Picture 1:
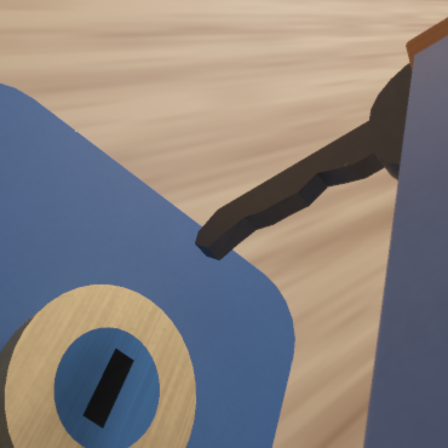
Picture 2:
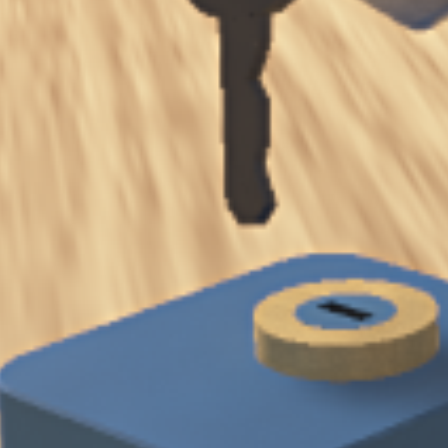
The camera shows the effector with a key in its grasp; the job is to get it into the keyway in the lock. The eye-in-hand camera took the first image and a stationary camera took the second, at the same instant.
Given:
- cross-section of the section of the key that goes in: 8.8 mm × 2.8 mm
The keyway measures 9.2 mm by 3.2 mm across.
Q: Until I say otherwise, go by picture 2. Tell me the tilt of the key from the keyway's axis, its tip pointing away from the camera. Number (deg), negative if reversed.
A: -18
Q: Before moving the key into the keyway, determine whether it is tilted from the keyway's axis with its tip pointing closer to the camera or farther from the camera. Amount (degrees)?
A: Closer, 18 degrees
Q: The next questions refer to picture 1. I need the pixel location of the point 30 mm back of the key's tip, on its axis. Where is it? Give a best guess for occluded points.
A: (372, 145)
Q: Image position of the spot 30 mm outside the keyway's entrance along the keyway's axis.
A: (253, 293)
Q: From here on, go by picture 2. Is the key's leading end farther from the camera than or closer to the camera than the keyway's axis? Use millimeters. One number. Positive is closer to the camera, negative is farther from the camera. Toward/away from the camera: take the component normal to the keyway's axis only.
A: -14.6
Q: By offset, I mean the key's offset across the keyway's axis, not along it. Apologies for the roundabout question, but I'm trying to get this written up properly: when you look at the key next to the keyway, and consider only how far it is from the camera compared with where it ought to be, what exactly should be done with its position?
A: Move it closer to the camera
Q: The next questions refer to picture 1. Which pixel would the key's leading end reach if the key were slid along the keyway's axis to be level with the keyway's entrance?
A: (169, 268)
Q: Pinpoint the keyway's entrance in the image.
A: (109, 386)
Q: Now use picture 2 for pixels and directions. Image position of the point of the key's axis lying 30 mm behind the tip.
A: (245, 22)
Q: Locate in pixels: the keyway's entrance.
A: (345, 311)
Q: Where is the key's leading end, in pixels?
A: (253, 225)
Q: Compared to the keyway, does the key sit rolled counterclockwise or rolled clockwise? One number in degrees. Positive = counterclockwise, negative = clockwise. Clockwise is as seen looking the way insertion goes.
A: 0
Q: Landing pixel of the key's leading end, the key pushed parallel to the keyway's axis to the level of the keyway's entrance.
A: (255, 280)
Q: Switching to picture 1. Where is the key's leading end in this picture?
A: (202, 244)
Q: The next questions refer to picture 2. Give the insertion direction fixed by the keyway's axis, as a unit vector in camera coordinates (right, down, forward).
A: [0.05, 0.95, 0.31]
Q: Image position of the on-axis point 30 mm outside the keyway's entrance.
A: (337, 110)
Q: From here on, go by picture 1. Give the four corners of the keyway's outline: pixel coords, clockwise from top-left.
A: (115, 347), (134, 360), (102, 428), (82, 415)
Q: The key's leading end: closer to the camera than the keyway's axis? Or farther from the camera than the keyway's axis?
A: Farther
